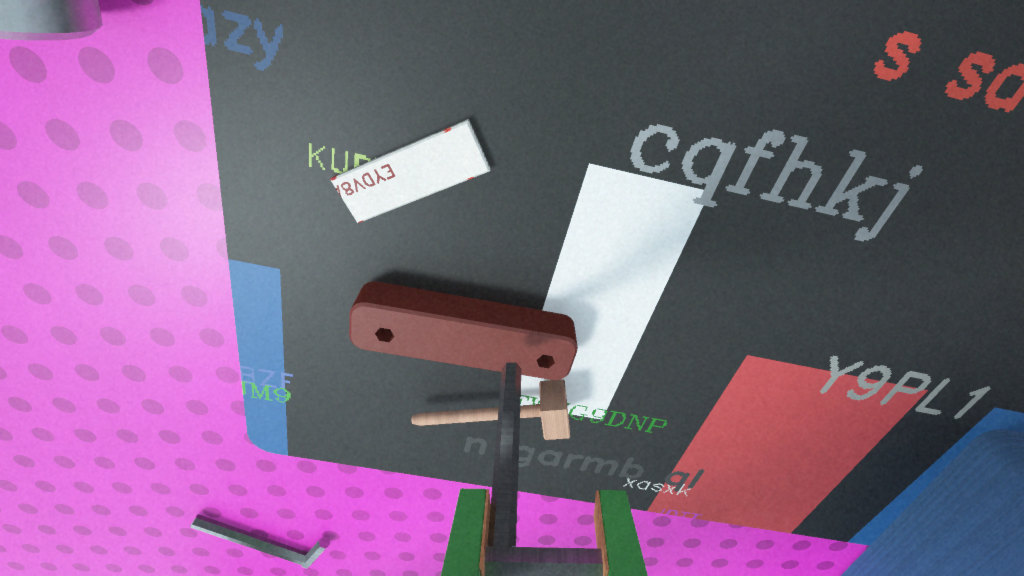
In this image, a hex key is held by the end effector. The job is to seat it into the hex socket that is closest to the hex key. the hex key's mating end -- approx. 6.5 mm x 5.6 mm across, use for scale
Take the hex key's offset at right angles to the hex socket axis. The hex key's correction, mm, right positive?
11.6 mm
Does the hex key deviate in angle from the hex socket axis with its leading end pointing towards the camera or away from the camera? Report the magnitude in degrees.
0°
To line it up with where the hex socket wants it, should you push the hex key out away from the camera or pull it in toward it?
Push out
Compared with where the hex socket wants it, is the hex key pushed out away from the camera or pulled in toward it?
Pulled in
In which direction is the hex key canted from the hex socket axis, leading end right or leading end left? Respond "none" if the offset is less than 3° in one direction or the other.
none
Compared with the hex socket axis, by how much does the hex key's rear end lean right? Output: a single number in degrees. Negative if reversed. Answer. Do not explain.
-1
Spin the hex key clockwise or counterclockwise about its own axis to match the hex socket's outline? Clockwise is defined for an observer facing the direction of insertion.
Clockwise
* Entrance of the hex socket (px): (545, 361)
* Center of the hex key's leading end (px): (511, 368)
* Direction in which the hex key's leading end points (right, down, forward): [0.04, -0.54, 0.84]
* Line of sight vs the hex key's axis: 42°
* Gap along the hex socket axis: 10.1 mm
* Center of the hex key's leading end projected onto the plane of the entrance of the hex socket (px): (512, 348)
